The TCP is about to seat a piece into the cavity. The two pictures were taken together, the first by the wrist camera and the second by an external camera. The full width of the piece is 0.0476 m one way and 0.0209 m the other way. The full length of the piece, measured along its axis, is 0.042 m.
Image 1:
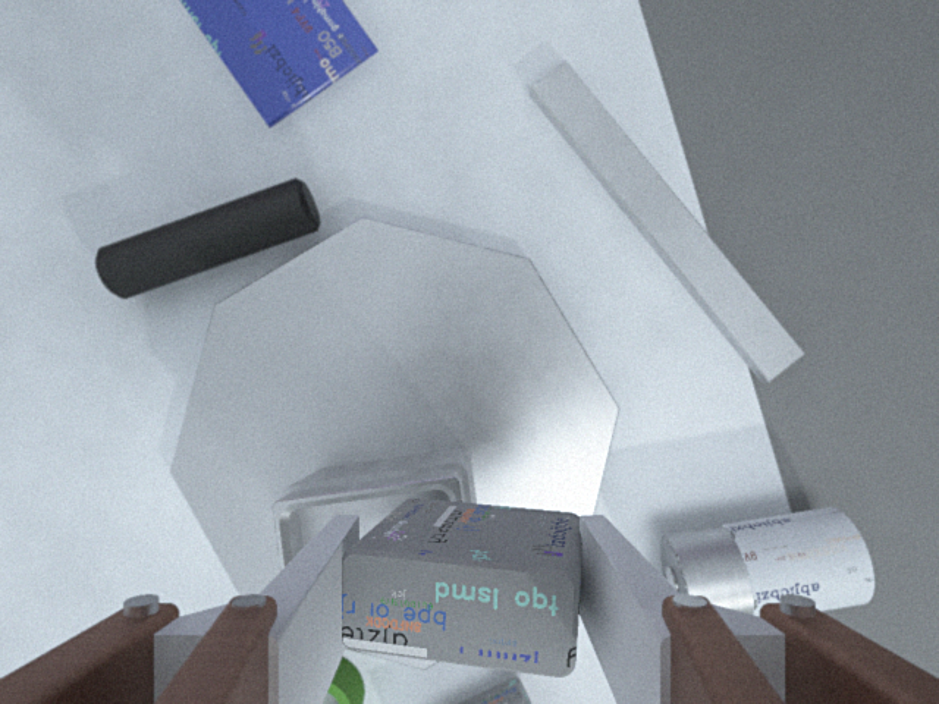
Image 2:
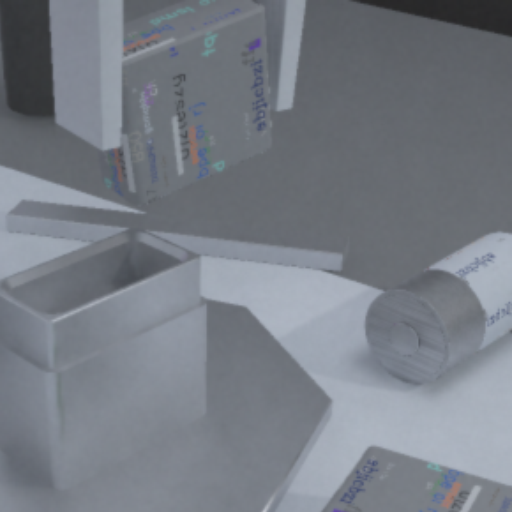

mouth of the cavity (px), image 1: [370, 538]
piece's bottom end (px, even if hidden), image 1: [488, 543]
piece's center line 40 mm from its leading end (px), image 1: [455, 608]
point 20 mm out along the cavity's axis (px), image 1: [357, 557]
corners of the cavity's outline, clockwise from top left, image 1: [284, 511], [448, 489], [458, 564], [293, 586]
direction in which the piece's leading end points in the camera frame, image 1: [0.19, -0.03, 0.98]
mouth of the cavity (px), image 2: [96, 270]
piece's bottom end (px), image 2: [187, 164]
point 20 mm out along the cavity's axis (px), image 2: [92, 203]
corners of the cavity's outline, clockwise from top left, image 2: [1, 285], [134, 232], [186, 255], [51, 313]
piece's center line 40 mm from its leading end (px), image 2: [172, 30]
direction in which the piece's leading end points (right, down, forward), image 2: [0.12, 0.74, 0.66]
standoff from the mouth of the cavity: 21 mm
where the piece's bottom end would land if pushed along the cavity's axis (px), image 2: [187, 234]
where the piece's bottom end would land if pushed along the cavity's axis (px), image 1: [488, 524]
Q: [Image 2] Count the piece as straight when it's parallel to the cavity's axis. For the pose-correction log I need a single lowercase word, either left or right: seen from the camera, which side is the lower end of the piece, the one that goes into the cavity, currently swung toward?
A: right
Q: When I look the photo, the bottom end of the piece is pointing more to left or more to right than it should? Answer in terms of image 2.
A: right
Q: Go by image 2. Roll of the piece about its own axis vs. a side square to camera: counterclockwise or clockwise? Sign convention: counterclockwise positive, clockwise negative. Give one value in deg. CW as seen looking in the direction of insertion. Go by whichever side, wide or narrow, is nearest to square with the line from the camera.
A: 31
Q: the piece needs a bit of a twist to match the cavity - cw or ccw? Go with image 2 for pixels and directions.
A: ccw
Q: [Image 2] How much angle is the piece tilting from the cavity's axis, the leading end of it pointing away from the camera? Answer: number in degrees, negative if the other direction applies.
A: 8
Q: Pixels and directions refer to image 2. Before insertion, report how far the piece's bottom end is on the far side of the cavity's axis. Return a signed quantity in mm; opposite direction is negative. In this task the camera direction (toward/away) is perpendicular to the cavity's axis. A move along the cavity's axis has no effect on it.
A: 22
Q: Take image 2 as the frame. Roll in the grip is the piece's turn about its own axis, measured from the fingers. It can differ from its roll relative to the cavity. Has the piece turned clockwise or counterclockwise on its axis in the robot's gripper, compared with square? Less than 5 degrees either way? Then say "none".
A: none
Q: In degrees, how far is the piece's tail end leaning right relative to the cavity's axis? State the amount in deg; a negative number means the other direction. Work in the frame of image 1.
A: -10
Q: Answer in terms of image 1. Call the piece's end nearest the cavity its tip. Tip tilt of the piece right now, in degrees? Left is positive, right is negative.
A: -10°
